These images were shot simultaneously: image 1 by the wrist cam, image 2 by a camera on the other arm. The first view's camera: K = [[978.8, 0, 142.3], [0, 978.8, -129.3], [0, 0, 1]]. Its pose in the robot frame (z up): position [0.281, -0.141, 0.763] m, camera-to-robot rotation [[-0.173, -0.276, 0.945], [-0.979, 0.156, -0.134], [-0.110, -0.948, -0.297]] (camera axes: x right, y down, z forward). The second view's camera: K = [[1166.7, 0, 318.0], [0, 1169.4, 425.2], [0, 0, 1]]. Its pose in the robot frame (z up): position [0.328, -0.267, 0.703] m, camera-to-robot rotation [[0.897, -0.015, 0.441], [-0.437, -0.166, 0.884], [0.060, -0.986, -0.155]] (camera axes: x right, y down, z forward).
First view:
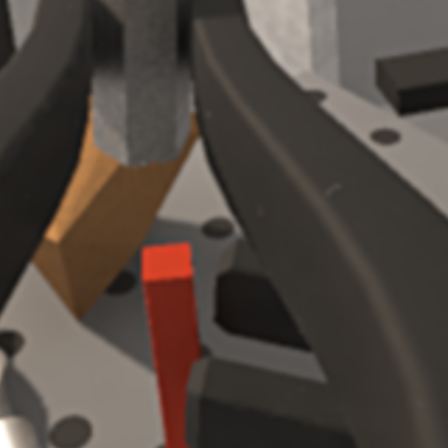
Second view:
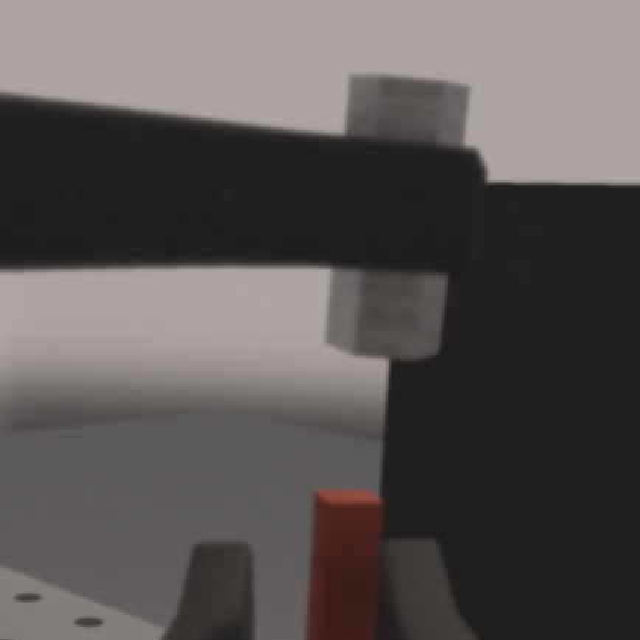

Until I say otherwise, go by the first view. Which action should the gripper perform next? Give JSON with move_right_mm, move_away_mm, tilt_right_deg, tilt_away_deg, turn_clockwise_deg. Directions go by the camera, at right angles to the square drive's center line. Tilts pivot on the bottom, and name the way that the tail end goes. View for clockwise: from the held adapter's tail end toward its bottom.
{"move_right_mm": 1.2, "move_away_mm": -3.4, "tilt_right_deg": -6, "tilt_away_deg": 0, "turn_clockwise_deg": -17}
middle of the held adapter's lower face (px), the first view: (142, 140)
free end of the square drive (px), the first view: (166, 261)
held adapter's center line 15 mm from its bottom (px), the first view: (140, 36)
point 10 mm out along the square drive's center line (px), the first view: (158, 197)
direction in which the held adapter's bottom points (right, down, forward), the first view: [0.01, 0.96, 0.29]
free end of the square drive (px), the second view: (348, 495)
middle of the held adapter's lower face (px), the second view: (381, 349)
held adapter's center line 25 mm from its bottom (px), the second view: (405, 120)
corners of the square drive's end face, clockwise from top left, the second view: (313, 489), (365, 489), (384, 502), (329, 502)
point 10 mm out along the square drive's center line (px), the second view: (353, 408)
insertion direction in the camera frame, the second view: [-0.06, 0.99, 0.16]
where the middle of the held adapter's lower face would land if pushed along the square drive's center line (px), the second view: (371, 493)
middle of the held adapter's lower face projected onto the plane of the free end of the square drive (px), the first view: (155, 246)
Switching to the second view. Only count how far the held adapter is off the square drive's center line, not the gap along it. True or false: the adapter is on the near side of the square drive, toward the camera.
False
